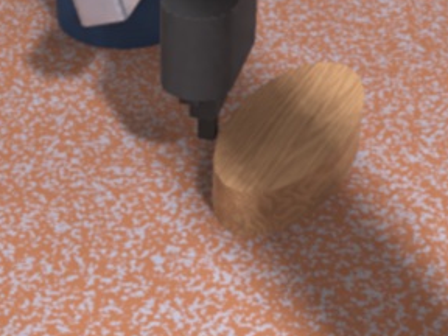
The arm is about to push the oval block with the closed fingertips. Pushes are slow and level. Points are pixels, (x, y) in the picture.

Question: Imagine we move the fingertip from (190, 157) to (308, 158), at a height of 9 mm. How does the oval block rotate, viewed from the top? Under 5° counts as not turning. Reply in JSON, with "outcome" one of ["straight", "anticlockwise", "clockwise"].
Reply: {"outcome": "anticlockwise"}
